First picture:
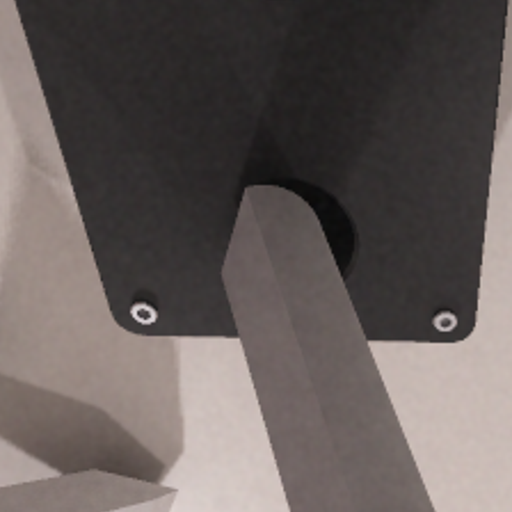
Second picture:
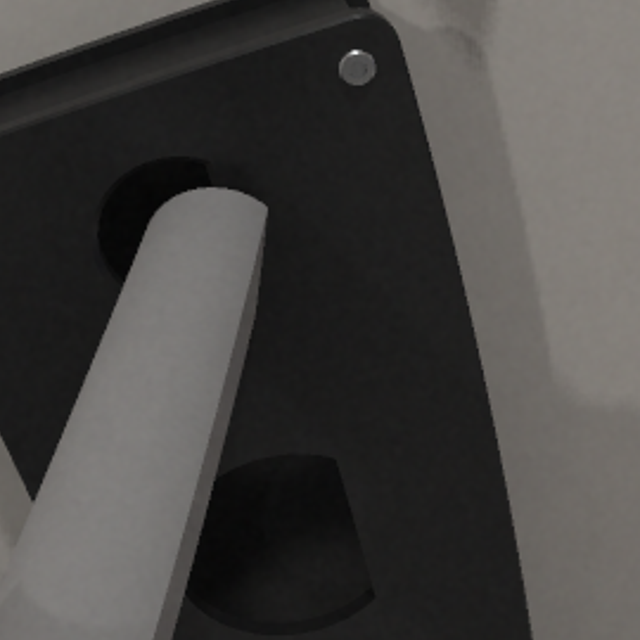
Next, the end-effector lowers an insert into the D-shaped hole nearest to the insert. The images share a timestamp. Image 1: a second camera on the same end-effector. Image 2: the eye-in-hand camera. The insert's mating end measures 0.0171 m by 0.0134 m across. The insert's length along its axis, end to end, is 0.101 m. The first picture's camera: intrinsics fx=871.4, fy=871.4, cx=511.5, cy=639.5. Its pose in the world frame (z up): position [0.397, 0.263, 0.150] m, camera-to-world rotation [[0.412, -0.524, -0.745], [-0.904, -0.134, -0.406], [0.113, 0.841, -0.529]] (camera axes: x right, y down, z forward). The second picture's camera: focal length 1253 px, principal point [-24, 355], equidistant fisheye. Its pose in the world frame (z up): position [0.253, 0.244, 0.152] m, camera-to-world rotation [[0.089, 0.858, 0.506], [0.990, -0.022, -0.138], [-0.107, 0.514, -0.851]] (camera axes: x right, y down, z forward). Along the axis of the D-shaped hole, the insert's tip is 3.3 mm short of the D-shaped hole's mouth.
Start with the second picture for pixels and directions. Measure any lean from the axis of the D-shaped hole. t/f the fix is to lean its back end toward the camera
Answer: true
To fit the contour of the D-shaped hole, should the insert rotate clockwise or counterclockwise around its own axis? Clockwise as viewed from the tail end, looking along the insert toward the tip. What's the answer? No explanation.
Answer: counterclockwise
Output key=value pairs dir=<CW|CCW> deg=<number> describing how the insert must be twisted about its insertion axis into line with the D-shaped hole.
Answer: dir=CCW deg=23
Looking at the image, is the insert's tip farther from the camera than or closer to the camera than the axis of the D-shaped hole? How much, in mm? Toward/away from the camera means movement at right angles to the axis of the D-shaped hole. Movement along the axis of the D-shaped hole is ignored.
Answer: 1.1 mm farther
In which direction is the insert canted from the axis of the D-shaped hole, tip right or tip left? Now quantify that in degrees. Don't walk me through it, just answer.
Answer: 13 degrees right
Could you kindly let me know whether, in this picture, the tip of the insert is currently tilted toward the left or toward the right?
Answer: The tip is tilted toward the right.
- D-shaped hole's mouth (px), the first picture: [293, 241]
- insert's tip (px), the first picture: [265, 241]
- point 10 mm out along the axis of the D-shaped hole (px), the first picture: [292, 281]
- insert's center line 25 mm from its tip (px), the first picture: [302, 348]
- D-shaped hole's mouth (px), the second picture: [178, 238]
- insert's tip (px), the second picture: [218, 255]
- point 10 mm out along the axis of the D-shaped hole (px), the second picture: [182, 279]
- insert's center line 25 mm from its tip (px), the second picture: [177, 389]
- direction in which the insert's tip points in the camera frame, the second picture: [0.31, -0.57, 0.76]
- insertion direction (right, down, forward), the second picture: [0.11, -0.51, 0.85]
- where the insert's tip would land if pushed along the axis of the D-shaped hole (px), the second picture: [216, 242]
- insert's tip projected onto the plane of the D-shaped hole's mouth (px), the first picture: [266, 228]
